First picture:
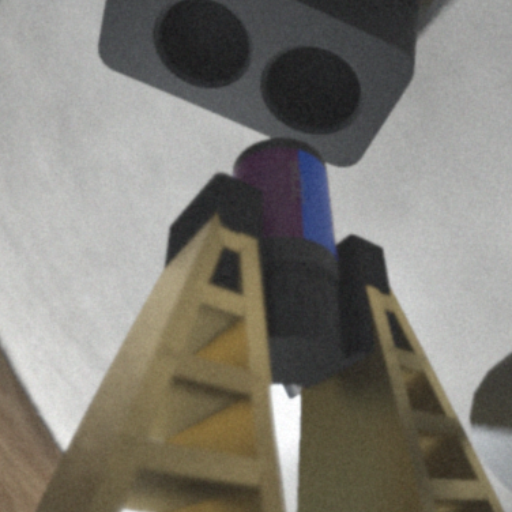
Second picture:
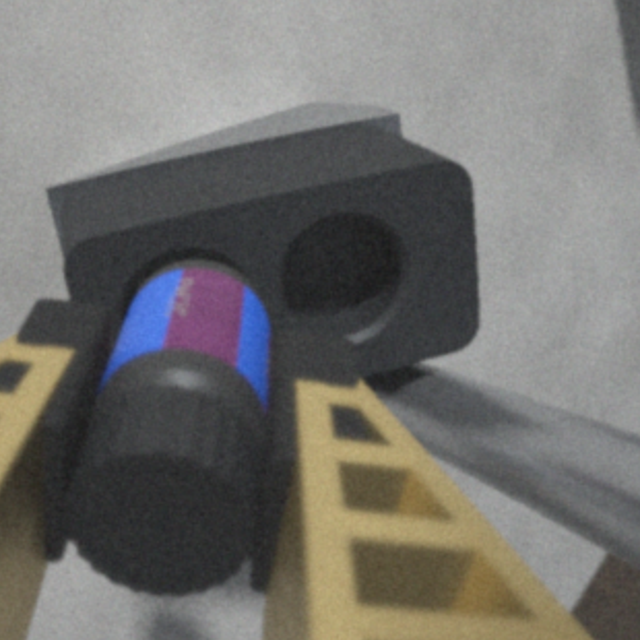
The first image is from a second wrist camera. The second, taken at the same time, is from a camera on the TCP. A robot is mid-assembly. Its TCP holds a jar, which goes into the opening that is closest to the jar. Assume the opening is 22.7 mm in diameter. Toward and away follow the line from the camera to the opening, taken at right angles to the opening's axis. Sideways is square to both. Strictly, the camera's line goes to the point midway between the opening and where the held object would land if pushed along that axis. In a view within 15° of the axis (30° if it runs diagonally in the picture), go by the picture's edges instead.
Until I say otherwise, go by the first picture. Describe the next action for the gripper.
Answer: Tilt the jar's rear end 15° to the left, pivoting on its leading end. Shift the jar 1.0 mm to the right and 8.0 mm toward the viewer. Then guide it straight in.
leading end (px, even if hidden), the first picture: (279, 166)
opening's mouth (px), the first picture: (311, 91)
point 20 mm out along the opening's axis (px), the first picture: (293, 142)
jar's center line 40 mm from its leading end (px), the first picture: (285, 331)
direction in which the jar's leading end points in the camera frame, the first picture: [-0.05, -0.77, 0.64]
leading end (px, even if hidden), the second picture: (200, 319)
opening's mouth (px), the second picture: (188, 318)
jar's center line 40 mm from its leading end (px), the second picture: (166, 491)
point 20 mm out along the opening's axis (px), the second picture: (209, 368)
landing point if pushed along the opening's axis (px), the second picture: (181, 274)
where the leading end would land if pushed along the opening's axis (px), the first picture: (298, 115)
